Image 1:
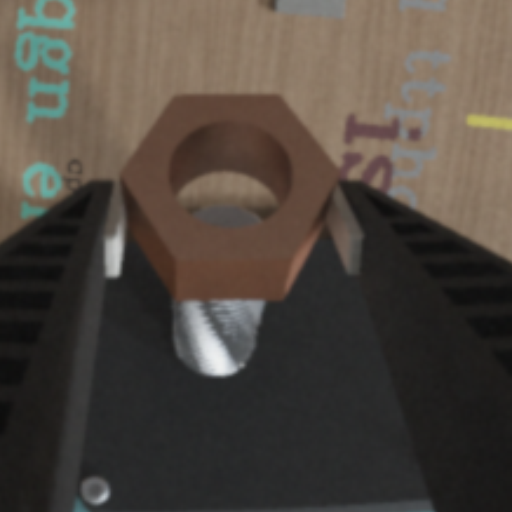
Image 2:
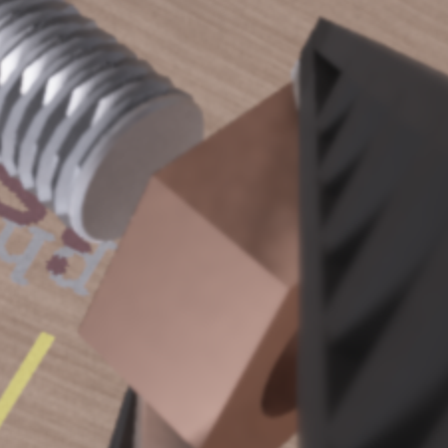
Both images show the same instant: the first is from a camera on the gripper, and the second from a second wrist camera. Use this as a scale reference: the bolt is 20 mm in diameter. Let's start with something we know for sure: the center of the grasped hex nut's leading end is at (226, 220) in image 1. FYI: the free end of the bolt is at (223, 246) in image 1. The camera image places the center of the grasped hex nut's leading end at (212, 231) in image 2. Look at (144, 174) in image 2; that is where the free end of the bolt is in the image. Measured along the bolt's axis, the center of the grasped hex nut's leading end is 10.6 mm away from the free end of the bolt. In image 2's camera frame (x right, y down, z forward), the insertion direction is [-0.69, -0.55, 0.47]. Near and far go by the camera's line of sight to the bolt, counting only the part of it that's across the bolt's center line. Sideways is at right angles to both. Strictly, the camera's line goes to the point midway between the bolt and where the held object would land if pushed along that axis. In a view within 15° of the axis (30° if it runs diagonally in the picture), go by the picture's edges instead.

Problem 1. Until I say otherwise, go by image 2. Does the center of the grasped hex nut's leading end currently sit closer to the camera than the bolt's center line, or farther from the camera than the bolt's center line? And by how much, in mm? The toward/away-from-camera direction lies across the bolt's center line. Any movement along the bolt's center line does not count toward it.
0.0 mm
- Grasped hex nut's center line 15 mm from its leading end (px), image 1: (230, 178)
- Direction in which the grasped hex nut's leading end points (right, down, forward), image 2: [-0.69, -0.55, 0.47]
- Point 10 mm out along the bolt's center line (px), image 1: (226, 222)
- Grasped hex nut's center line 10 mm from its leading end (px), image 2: (282, 290)
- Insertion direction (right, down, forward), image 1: [0.00, 0.55, 0.83]
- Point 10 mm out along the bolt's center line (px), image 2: (208, 228)
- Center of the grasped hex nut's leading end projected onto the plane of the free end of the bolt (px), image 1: (223, 246)

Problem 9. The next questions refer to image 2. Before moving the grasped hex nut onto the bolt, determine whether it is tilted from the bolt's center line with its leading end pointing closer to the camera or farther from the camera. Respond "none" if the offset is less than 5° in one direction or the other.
none

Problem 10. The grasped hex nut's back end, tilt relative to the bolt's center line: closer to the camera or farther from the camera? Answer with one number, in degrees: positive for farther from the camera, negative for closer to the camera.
0.0
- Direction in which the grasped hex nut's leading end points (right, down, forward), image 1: [0.00, 0.55, 0.83]

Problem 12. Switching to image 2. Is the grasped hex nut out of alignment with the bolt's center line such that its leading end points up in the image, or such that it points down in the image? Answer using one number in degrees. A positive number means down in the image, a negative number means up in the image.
0.0
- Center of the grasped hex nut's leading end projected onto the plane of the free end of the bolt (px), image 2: (144, 174)
